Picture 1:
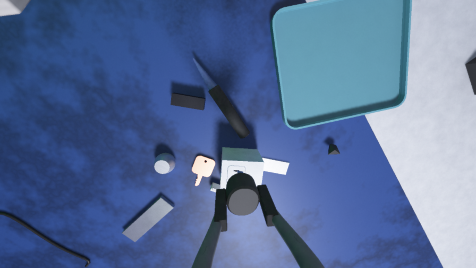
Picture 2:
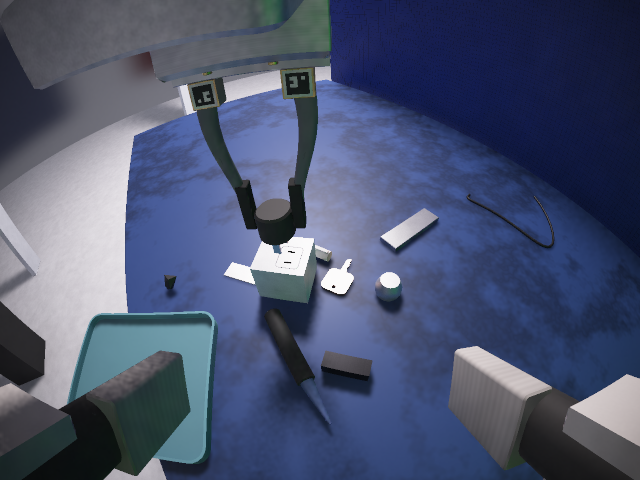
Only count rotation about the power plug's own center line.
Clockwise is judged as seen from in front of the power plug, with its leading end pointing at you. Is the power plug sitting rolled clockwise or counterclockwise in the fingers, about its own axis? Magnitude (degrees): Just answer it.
Counterclockwise, 17°
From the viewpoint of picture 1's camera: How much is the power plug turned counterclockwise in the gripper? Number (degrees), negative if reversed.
-17
